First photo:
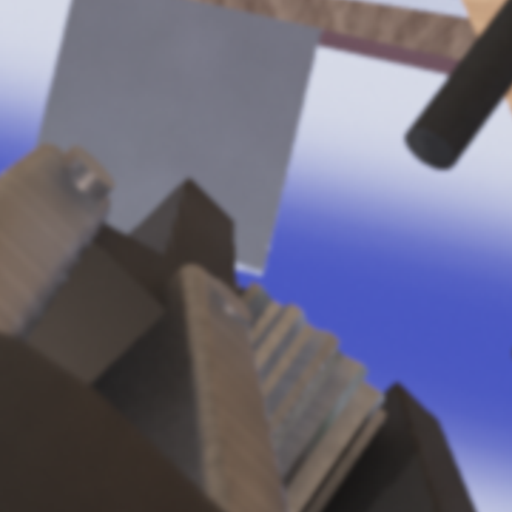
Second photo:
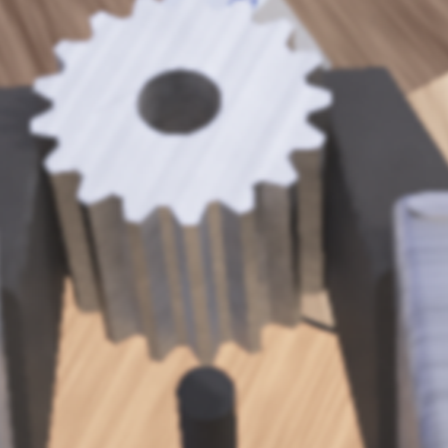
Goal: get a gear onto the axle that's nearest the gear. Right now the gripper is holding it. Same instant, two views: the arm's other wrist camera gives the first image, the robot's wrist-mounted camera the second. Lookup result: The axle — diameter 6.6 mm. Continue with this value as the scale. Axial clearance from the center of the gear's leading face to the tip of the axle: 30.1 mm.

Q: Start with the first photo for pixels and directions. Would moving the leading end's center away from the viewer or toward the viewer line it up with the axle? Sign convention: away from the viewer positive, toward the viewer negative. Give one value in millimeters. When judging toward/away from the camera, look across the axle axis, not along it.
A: 0.0

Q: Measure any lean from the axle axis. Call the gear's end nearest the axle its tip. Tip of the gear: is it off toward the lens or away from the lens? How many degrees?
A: Toward the lens, 3°

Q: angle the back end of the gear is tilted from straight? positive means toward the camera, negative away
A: -3°
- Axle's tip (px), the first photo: (429, 149)
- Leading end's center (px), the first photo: (280, 349)
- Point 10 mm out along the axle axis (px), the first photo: (382, 213)
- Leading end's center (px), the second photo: (196, 248)
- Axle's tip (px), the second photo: (205, 392)
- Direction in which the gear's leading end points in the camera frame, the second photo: [0.13, 0.64, 0.76]
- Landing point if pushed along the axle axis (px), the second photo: (205, 392)
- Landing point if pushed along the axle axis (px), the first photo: (430, 149)

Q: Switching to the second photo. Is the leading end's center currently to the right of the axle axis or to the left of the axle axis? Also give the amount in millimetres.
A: 0.0 mm
